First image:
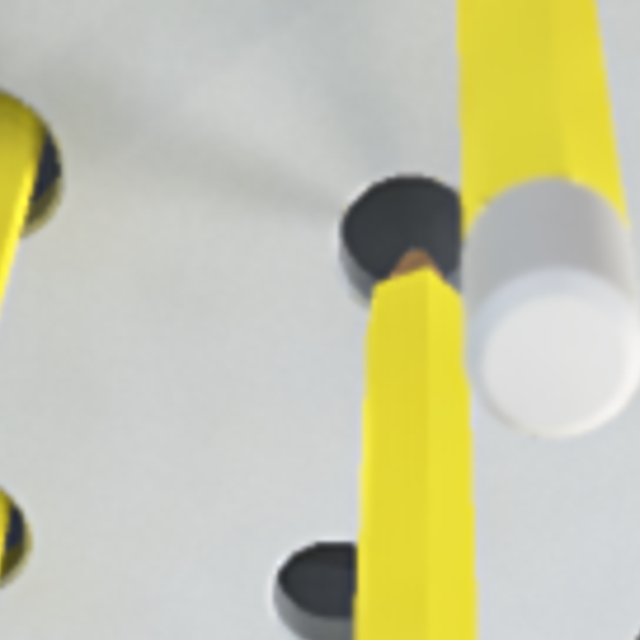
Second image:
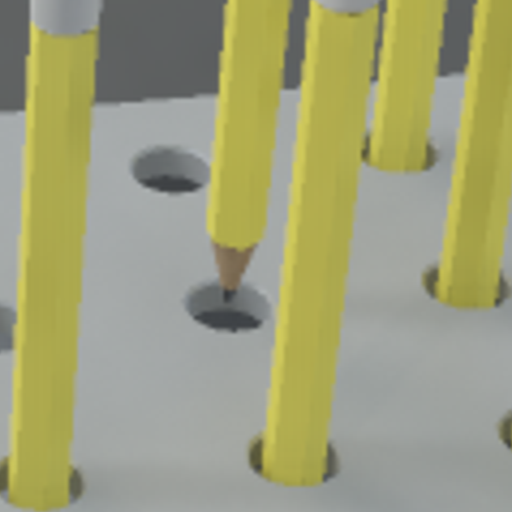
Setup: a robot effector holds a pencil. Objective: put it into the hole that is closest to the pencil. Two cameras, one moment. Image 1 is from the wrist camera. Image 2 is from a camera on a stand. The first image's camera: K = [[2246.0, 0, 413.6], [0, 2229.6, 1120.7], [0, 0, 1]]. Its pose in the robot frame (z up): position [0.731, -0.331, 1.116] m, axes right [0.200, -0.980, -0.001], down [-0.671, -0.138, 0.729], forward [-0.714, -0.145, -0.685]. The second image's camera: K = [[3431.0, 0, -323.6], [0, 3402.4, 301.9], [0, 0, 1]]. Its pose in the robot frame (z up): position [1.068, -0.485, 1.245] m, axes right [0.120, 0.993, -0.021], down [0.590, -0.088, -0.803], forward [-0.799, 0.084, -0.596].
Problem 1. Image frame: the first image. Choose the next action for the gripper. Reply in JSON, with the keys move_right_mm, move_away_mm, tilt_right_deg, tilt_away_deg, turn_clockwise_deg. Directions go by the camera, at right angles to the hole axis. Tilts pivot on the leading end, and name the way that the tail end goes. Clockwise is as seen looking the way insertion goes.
{"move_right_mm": -0.7, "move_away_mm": 0.6, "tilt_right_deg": 0, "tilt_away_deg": 1, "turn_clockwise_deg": 0}
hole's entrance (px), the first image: (409, 248)
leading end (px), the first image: (416, 248)
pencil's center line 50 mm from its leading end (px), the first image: (415, 535)
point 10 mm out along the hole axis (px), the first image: (409, 299)
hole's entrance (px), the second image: (229, 304)
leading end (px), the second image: (228, 301)
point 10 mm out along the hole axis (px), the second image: (234, 254)
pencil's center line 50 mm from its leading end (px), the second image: (254, 42)
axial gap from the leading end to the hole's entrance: 1 mm
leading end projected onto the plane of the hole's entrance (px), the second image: (227, 307)
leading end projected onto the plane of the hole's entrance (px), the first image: (416, 242)
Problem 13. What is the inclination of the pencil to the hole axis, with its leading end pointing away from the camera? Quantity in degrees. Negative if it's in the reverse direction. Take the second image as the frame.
+1
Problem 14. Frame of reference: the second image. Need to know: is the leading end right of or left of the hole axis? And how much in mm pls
0 mm
